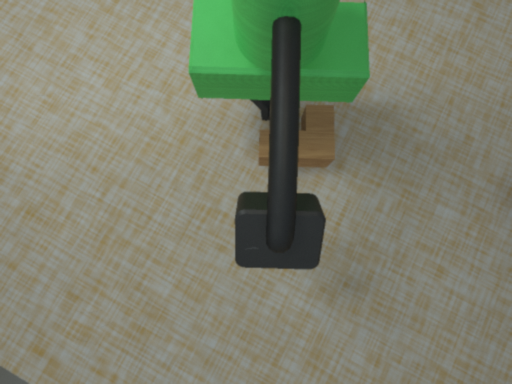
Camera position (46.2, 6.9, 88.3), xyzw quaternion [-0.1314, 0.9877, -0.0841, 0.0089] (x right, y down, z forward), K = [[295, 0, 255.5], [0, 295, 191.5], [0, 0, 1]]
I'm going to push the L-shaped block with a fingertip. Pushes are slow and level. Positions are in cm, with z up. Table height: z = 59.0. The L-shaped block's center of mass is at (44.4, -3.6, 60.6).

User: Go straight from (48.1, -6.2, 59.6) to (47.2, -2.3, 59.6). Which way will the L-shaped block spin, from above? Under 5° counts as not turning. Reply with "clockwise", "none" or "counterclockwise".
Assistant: counterclockwise
